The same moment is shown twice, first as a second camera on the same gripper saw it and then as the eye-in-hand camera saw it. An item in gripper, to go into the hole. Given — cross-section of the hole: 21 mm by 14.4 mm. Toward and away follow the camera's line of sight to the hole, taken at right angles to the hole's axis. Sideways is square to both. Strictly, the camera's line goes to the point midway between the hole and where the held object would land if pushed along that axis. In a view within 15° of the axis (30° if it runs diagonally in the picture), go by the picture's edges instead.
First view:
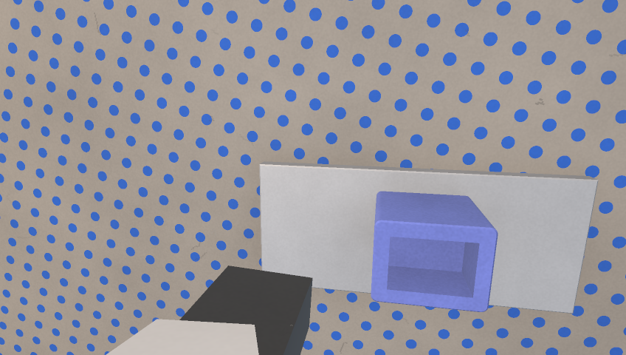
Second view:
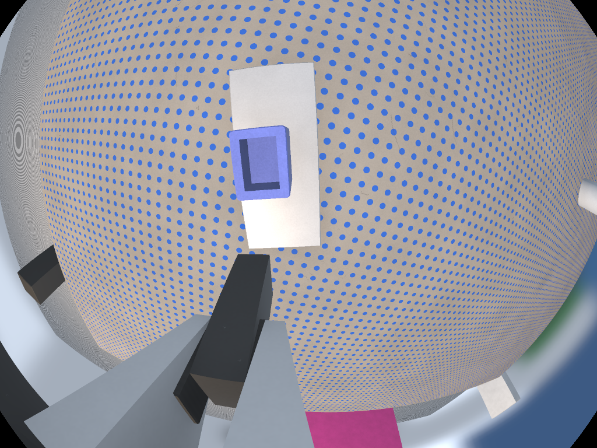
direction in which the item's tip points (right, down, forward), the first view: [0.17, -0.22, 0.96]
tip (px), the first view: (268, 295)
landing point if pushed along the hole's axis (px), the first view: (294, 249)
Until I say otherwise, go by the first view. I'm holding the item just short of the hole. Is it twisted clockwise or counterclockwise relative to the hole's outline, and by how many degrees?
Clockwise, 3 degrees.
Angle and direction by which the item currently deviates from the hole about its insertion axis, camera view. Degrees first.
3° clockwise
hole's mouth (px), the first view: (431, 267)
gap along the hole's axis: 23.3 mm
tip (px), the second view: (256, 275)
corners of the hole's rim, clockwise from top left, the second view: (239, 139), (275, 135), (279, 188), (244, 191)
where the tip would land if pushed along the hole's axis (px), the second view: (264, 243)
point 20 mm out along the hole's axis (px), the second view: (248, 173)
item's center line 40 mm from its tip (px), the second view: (230, 379)
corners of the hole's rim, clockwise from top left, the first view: (390, 236), (479, 243), (473, 297), (386, 289)
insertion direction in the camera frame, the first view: [0.17, -0.22, 0.96]
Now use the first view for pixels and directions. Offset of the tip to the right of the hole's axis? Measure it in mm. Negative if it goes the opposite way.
-34.7
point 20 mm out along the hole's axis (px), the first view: (444, 312)
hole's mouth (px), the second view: (259, 164)
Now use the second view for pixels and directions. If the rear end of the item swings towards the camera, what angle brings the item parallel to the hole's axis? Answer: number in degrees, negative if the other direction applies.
0
